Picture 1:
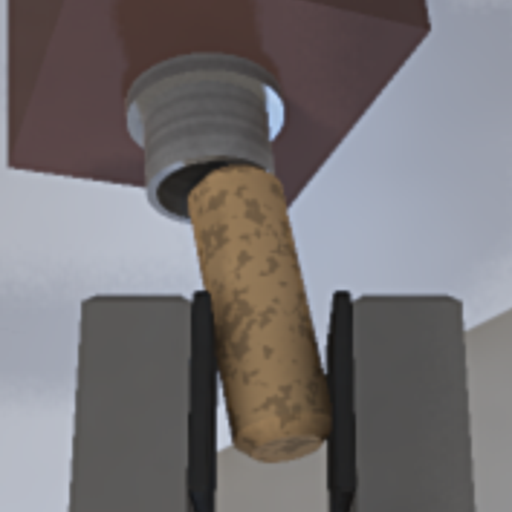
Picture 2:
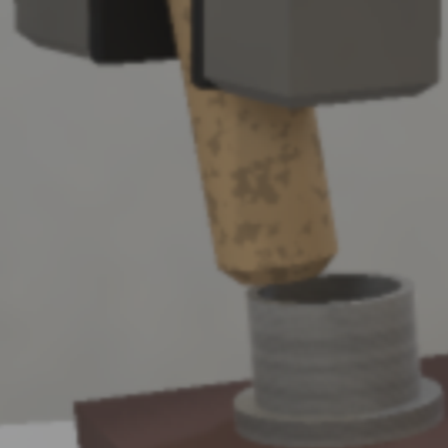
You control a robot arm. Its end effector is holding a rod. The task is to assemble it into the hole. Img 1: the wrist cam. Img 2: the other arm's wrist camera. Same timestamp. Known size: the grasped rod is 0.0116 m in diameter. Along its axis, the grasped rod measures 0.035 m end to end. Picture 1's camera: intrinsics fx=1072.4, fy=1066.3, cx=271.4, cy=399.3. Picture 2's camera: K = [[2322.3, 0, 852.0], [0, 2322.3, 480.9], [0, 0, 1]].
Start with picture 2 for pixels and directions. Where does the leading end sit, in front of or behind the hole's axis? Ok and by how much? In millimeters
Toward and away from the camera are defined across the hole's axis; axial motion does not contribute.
0.2 mm in front

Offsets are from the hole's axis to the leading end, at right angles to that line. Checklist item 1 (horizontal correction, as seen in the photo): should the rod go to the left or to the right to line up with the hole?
Right

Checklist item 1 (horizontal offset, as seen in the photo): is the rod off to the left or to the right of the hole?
Left

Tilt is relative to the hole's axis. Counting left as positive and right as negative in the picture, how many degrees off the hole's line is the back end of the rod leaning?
5°

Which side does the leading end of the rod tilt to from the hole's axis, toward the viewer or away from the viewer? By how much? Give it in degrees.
3 deg toward

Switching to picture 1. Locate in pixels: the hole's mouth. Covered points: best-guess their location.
(211, 192)

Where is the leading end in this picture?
(232, 184)

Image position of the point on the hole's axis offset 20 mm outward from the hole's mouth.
(222, 336)

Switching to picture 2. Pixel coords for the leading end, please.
(281, 277)

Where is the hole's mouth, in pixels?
(330, 288)

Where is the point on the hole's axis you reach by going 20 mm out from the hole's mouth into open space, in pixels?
(315, 82)

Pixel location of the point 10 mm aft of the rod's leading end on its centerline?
(263, 175)

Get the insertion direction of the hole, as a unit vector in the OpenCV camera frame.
[0.01, 0.96, 0.29]

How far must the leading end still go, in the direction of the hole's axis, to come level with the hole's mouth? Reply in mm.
1.4 mm

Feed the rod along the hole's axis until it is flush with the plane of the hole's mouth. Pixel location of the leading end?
(282, 291)

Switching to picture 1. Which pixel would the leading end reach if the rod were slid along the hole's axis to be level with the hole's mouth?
(231, 174)

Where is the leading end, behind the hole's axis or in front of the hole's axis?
In front

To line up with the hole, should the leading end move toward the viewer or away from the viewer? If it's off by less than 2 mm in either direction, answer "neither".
Away
